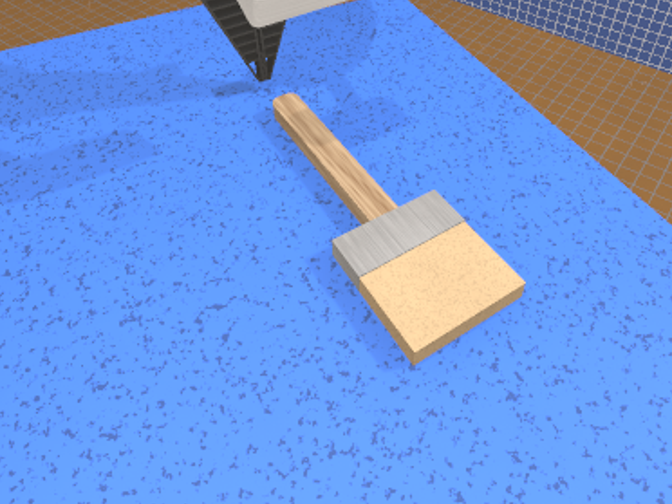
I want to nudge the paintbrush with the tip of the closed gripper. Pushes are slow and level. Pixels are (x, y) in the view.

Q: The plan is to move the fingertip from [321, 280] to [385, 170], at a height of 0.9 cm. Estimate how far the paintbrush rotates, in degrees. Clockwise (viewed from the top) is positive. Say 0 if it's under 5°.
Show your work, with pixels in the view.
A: In the view, it goes mostly up.
The center of mass is at [386, 223].
The push's line passes left of the center of mass.
Pushing up, left of the center of mass, turns it clockwise.
Answer: 27
